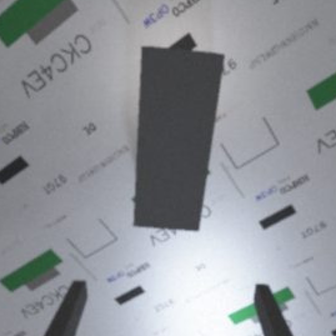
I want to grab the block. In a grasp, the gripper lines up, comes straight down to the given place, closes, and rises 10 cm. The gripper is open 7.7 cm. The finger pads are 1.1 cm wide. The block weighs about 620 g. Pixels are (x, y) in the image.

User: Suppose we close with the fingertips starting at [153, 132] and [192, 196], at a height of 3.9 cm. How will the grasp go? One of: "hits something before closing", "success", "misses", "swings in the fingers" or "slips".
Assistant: hits something before closing
